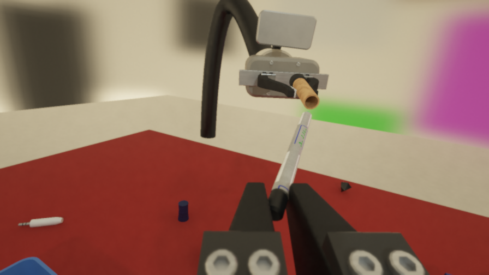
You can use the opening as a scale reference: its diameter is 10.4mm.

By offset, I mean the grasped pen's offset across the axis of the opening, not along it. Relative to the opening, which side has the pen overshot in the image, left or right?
Left
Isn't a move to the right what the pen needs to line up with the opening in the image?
Yes
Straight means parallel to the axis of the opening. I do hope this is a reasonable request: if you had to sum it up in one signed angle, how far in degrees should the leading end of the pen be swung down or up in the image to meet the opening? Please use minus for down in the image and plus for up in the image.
+4°
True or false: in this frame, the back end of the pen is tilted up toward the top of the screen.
True
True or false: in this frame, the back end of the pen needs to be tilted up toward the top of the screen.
False
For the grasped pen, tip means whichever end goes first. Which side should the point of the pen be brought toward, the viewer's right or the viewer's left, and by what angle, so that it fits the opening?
The viewer's left, 22°
